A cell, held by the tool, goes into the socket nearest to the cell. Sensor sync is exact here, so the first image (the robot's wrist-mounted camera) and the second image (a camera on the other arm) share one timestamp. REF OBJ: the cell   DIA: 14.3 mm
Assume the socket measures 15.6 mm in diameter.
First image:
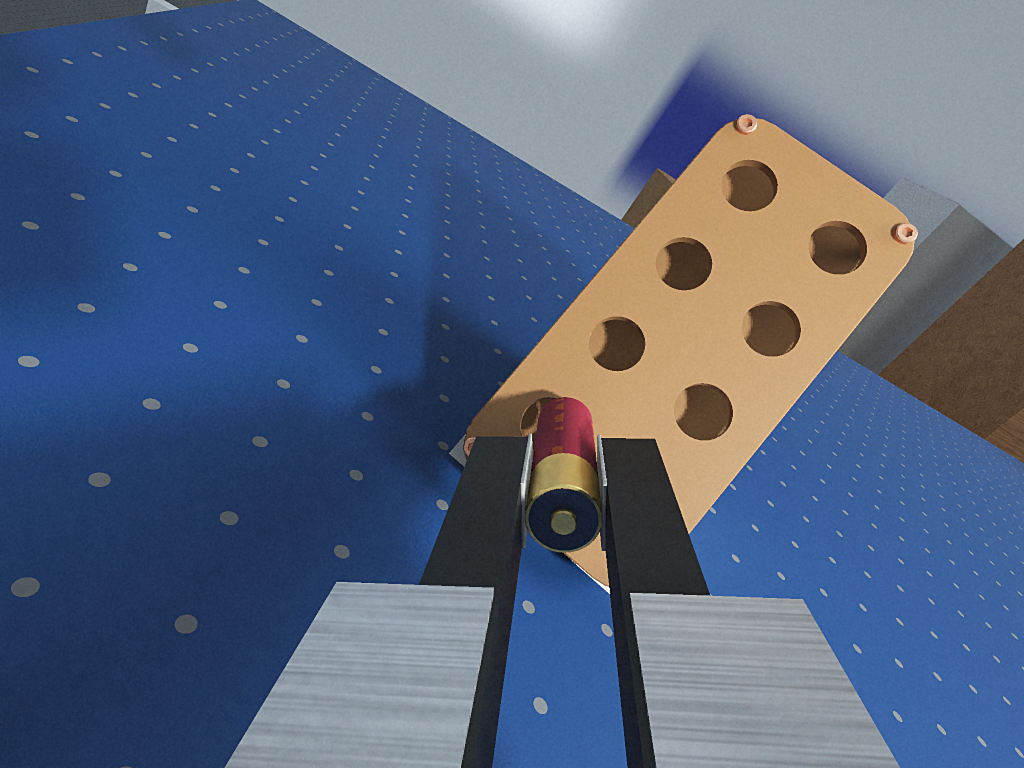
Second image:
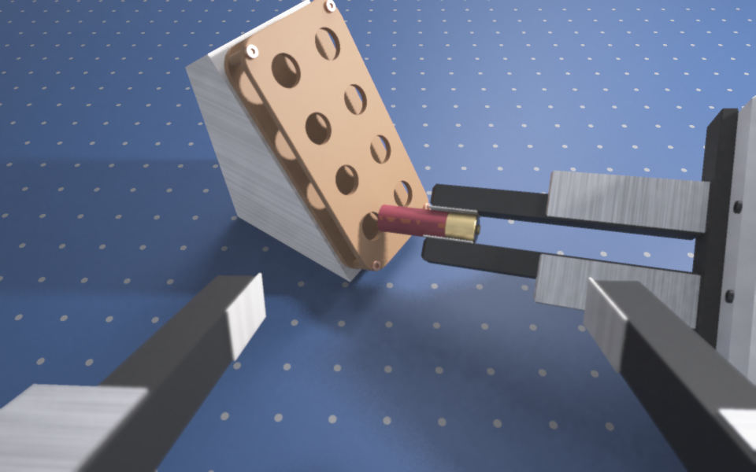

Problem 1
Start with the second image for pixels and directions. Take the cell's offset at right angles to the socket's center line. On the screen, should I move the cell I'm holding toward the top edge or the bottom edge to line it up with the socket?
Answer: bottom
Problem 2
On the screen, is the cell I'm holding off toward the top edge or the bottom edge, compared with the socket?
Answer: top
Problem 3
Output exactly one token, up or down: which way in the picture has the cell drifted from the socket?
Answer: up
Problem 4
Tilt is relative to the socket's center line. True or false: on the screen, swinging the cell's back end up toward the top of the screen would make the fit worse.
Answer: False
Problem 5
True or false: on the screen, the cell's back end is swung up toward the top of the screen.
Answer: False
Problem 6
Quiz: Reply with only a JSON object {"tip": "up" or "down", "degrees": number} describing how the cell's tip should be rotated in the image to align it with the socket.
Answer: {"tip": "down", "degrees": 6}
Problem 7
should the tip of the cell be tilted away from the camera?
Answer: yes
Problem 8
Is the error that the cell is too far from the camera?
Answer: Yes
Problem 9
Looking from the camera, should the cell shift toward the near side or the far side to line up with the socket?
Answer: Near side
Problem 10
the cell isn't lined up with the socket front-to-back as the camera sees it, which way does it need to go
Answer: forward, toward the camera
